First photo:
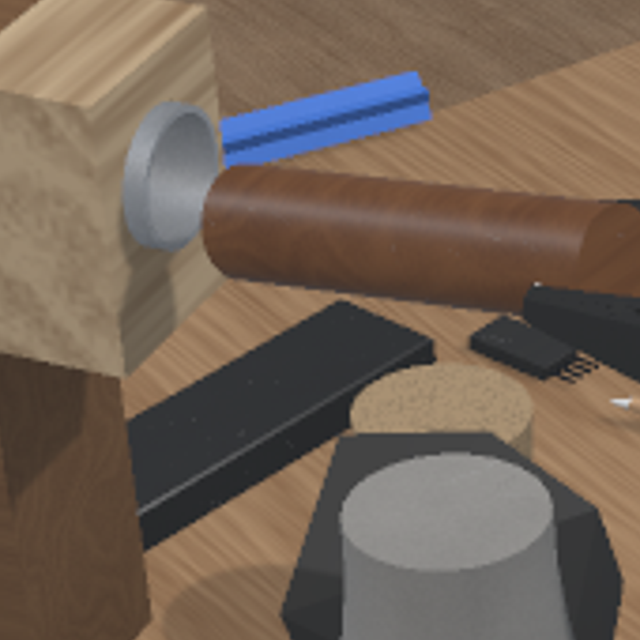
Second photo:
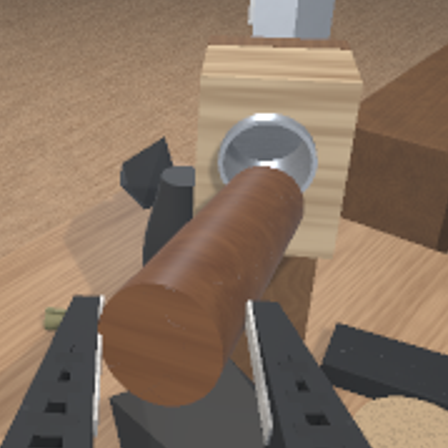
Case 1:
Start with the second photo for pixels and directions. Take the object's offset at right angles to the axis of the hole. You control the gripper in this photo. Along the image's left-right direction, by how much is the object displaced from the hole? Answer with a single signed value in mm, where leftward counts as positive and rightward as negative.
+1.0 mm
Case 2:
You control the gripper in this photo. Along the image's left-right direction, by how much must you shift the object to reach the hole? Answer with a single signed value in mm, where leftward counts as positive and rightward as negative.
-1.0 mm
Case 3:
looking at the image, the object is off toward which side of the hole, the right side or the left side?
the left side
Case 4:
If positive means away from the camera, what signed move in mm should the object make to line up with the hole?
-5.7 mm
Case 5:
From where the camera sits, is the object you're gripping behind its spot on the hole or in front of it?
Behind
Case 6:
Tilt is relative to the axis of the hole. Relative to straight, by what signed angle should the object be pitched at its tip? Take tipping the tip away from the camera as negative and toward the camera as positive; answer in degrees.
+14°
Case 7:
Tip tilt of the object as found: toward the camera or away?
As found, the tip is tilted 14° away from the camera.
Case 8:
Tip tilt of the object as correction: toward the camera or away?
As correction, the tip should be tilted 14° toward the camera.
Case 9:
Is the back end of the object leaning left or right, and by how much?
Left, 11°
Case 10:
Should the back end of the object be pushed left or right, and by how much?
Right, 11°
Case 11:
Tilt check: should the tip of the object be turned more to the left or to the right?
left
